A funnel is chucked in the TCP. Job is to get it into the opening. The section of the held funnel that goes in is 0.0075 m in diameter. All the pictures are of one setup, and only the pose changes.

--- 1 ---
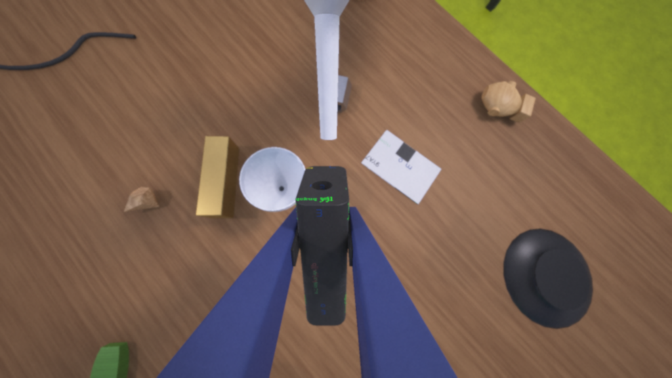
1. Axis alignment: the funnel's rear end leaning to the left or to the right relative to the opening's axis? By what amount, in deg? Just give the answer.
0°
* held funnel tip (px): (328, 137)
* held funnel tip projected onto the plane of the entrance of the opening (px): (329, 189)
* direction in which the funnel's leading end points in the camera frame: [0.00, 0.89, 0.45]

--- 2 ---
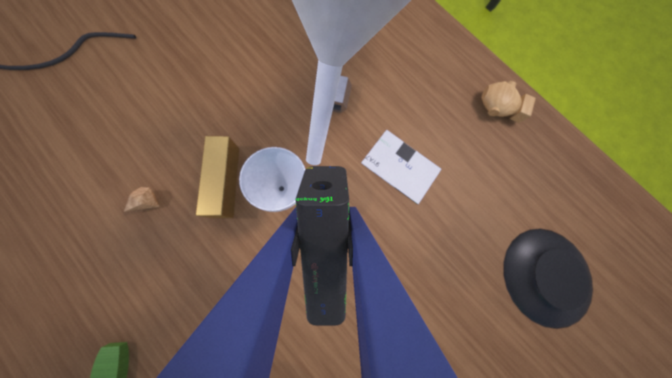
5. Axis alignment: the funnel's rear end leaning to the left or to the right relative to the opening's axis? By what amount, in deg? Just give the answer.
right, 11°
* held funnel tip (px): (313, 160)
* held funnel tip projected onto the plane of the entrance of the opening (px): (314, 185)
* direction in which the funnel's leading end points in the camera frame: [-0.21, 0.73, 0.65]

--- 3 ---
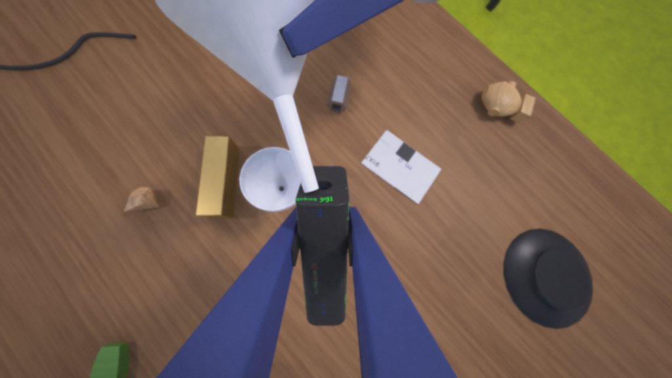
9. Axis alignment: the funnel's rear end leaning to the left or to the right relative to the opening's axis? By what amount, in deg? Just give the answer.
left, 14°
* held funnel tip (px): (311, 190)
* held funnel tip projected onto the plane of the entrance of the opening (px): (311, 193)
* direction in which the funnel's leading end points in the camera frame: [0.28, 0.95, 0.15]

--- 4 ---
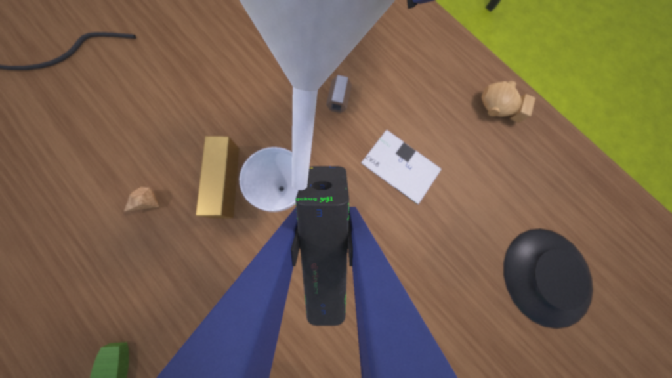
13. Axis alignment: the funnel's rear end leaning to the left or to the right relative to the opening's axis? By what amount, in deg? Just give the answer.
right, 7°
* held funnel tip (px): (299, 185)
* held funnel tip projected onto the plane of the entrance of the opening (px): (300, 193)
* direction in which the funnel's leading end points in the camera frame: [-0.14, 0.81, 0.57]

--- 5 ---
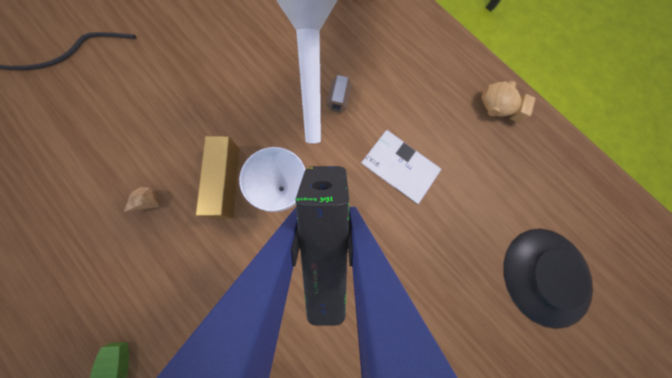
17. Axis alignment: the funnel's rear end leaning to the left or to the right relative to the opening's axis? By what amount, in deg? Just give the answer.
0°
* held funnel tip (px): (313, 141)
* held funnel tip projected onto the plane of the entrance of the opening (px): (315, 183)
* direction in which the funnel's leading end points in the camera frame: [0.00, 0.89, 0.45]

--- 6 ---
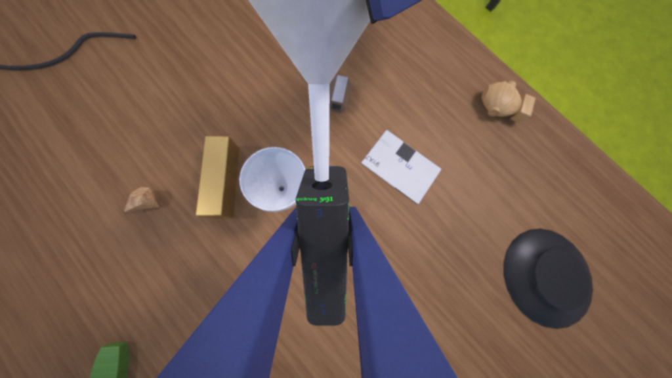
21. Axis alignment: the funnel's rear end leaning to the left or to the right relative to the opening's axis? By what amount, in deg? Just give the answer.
0°
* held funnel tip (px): (321, 178)
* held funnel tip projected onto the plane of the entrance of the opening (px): (322, 185)
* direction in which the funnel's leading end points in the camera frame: [0.00, 0.89, 0.45]

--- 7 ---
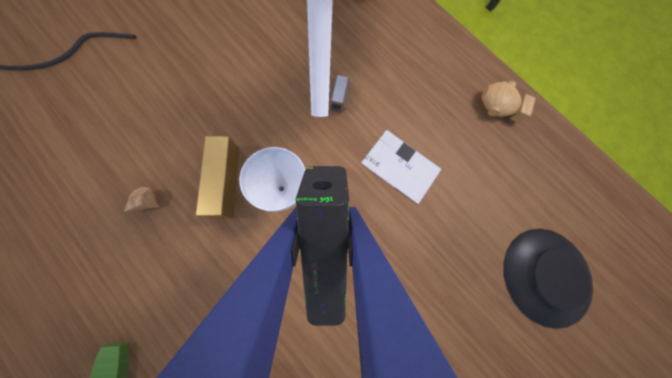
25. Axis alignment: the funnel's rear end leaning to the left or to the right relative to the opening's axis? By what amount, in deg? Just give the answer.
right, 2°
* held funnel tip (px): (319, 114)
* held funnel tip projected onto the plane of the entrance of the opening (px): (322, 189)
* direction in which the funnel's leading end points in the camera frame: [-0.04, 0.87, 0.48]

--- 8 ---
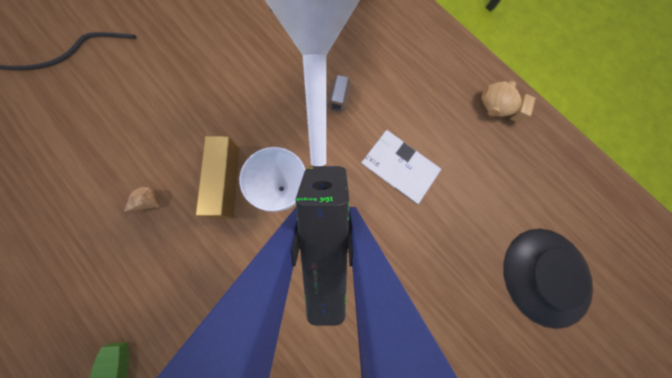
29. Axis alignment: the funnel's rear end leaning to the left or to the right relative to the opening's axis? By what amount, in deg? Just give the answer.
0°
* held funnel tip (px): (318, 163)
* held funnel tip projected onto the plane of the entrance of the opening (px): (319, 189)
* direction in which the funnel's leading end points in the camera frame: [0.00, 0.89, 0.45]
